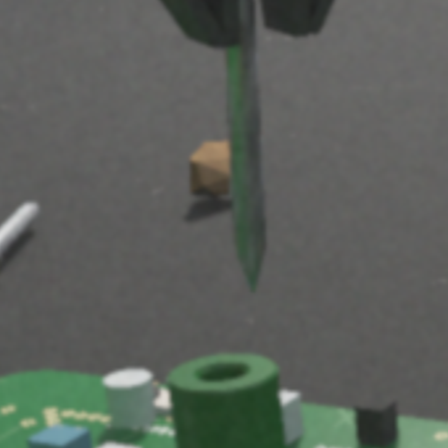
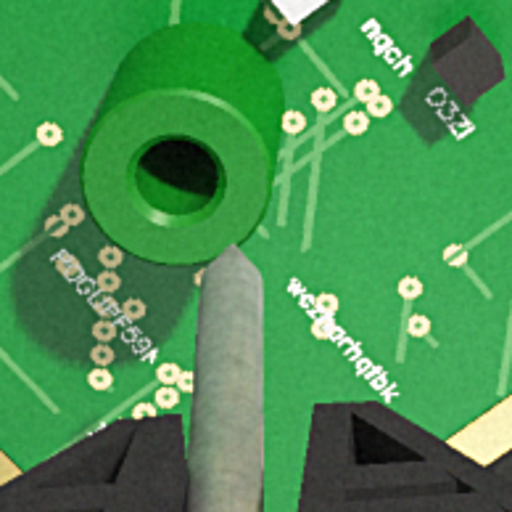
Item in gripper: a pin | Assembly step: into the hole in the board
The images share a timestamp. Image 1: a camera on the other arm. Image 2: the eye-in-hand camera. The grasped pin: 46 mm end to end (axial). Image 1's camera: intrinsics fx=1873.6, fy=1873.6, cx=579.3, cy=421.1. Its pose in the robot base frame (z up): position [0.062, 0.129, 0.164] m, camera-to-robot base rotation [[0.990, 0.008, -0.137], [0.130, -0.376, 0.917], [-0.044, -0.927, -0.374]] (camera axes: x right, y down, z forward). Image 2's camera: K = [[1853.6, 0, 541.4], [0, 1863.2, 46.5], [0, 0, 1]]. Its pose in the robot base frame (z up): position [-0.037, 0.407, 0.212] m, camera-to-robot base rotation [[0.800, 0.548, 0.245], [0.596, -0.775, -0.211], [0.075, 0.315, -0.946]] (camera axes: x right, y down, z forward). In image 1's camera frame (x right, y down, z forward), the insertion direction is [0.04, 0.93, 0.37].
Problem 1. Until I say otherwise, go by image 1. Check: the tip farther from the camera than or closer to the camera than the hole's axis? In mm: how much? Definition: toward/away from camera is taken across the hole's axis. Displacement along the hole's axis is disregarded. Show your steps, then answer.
Image 1: tip at [252, 292], hole at [222, 371]
Image 2: tip at [232, 248], hole at [175, 181]
Let g be the gap along the axis, d the offset away from image 1's camera, and s the offset to the right in image 1
s ≈ 5.1 mm
In image 1 it looks 9.9 mm out along the axis: 0.94 g + 0.33 d = 9.9
In image 2 it looks 3.5 mm out along the axis: 0.4 g - 0.92 d - 0.02 s = 3.5
Solving: g = 10.3 mm, d = 0.6 mm
Final answer: farther, 0.6 mm
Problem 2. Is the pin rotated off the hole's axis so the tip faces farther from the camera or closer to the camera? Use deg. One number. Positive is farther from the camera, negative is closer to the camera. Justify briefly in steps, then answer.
If it were straight, the pin would be seen about 73° from end-on
It's seen about 75° from end-on
Its rear end leans 75 - 73 = 2° farther from the camera, so its tip points closer to the camera
Final answer: -2
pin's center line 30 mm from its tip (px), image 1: [240, 60]
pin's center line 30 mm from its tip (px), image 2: [225, 461]
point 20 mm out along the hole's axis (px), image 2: [141, 298]
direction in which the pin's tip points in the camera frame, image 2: [-0.14, -0.29, 0.95]
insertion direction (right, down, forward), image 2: [-0.07, -0.32, 0.95]
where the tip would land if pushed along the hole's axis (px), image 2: [243, 191]
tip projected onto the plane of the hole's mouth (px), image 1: [261, 366]
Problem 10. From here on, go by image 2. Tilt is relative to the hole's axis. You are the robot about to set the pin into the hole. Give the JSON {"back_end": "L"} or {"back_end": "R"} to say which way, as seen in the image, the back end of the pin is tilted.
{"back_end": "R"}
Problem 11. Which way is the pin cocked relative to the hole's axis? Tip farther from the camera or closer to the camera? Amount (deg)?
farther, 2°
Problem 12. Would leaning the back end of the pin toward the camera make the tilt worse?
Yes
